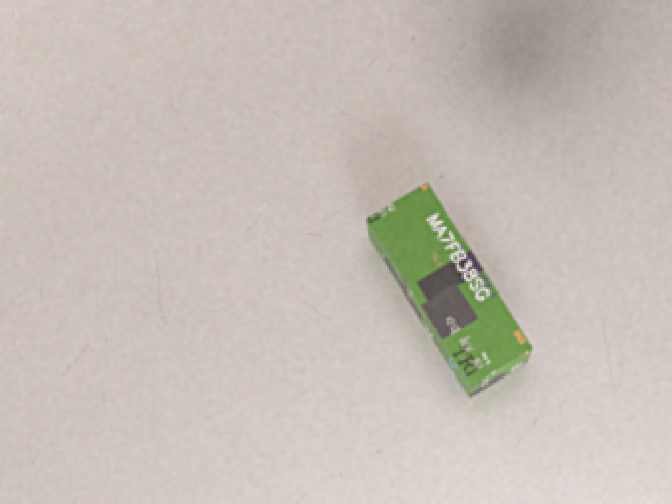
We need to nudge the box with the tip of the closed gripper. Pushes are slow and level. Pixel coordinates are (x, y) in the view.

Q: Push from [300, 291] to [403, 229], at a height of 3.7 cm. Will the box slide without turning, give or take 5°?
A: No
